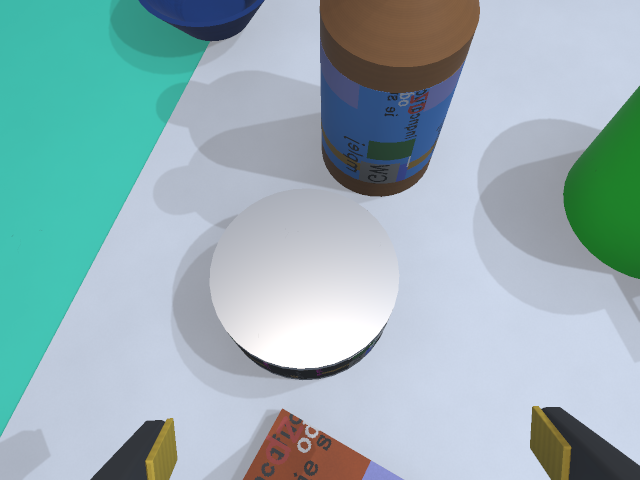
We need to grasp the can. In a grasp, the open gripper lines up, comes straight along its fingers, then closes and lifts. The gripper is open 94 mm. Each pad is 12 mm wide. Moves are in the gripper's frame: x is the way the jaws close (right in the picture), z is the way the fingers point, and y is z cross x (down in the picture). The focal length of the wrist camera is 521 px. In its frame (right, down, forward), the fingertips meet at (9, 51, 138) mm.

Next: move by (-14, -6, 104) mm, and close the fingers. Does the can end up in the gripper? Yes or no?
Yes

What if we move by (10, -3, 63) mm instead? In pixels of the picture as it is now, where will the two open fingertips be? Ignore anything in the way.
(244, 333) and (489, 325)
